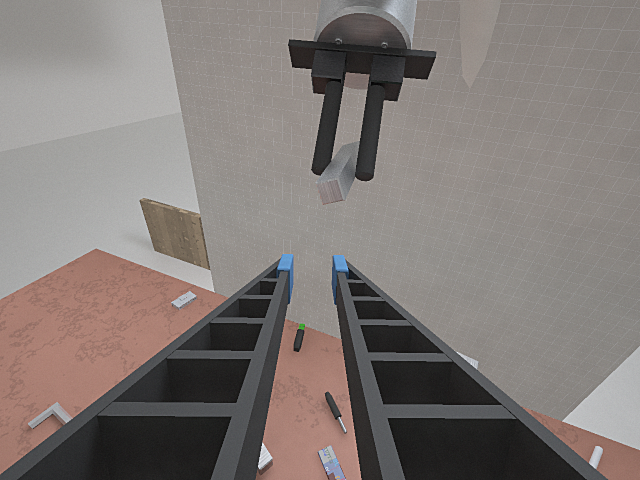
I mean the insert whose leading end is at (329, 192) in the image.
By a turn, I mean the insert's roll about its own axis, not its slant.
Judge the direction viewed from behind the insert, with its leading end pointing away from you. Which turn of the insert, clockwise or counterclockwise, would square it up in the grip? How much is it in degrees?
Counterclockwise, 23°
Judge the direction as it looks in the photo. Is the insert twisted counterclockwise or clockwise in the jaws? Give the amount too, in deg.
Counterclockwise, 23°
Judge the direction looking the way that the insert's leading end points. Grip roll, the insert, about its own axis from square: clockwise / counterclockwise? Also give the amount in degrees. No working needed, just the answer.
Clockwise, 23°
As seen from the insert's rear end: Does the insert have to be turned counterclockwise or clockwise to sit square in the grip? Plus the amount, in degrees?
Counterclockwise, 23°
